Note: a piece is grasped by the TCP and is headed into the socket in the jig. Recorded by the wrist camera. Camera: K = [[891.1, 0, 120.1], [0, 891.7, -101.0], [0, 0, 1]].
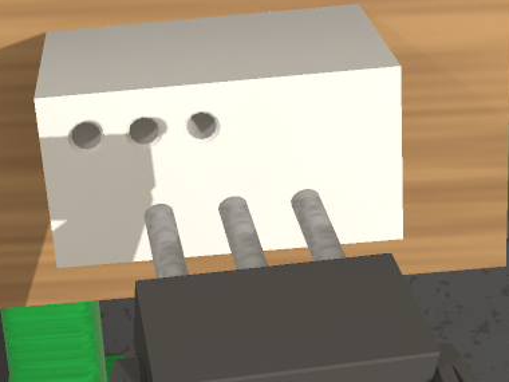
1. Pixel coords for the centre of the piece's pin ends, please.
(232, 207)

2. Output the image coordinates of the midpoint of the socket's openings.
(144, 132)

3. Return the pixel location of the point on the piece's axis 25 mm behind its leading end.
(277, 348)

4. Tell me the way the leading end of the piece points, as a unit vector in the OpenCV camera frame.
[-0.14, -0.46, 0.88]

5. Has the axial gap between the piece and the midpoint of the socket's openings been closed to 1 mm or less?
no

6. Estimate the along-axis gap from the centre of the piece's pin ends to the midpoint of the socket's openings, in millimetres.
40.5 mm

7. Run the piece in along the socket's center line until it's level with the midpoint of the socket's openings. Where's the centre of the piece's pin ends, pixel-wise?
(208, 87)

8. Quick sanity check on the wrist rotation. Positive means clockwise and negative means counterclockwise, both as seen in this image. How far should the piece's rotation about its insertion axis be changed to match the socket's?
-5.2°

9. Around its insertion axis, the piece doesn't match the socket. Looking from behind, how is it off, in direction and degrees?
Clockwise by 5.2°

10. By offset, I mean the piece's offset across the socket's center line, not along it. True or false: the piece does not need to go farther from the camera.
False

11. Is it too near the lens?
Yes

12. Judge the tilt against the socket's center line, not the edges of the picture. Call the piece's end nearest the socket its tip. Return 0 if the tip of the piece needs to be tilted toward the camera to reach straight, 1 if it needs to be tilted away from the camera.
1

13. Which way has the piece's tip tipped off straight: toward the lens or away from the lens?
Toward the lens, by 13.2°.

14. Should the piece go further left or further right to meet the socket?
left

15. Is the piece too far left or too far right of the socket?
right

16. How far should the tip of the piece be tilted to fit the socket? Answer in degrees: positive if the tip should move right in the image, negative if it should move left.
+6.0°

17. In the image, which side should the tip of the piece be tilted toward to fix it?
Right

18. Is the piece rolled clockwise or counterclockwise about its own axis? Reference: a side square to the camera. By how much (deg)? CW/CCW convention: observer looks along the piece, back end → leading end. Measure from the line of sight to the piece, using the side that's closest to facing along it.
clockwise, 16.6°

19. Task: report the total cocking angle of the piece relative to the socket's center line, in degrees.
14.5°
